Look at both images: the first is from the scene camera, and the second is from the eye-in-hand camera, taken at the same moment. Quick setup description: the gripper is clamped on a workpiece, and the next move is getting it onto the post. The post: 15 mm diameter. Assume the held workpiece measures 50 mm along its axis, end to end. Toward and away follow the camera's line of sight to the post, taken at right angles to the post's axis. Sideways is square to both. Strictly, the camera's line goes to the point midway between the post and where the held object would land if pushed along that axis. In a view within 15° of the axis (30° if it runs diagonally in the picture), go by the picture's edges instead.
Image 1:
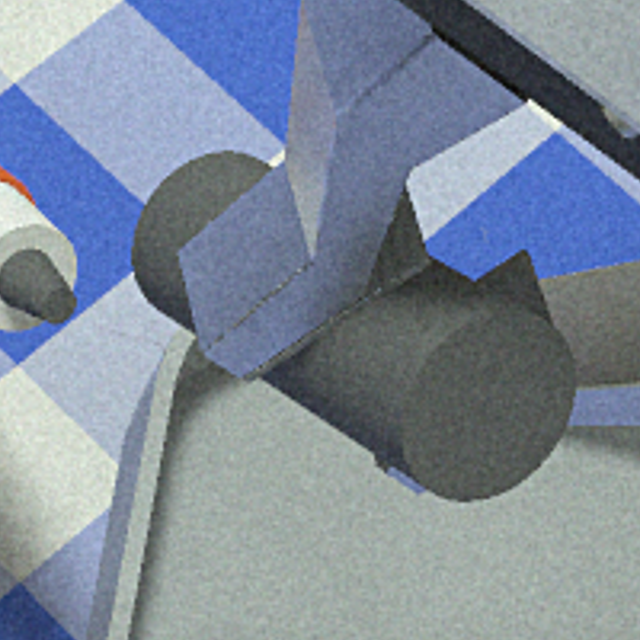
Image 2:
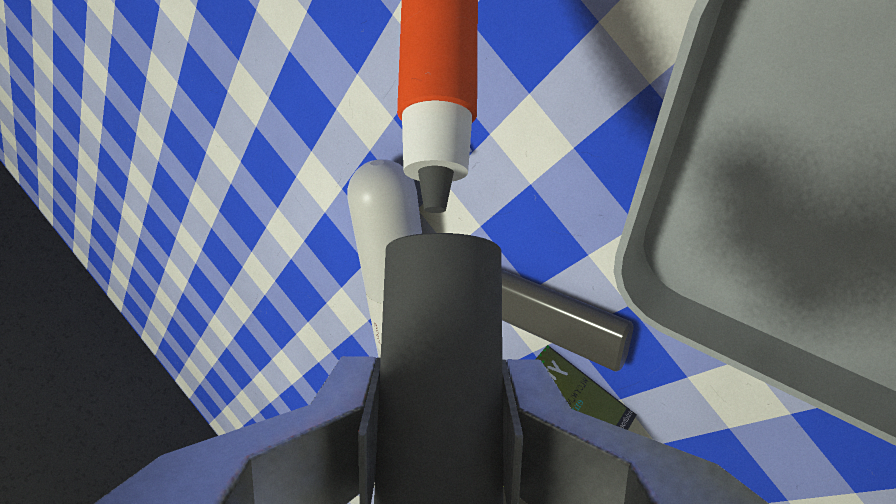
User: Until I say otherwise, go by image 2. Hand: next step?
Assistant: Tilt the workpiece's rear end 3° away from the camera, pivoting on its leading end. Shift the workpiece 0.18 cm left and 1.65 cm away from the camera. Then push it straight on.
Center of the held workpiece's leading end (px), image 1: [209, 236]
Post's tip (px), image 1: [59, 306]
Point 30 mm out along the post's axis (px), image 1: [194, 417]
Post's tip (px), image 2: [435, 210]
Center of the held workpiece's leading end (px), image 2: [443, 249]
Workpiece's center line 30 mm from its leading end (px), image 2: [440, 429]
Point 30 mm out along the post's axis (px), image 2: [431, 357]
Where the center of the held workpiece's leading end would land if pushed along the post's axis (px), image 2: [444, 183]
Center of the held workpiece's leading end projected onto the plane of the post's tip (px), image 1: [155, 196]
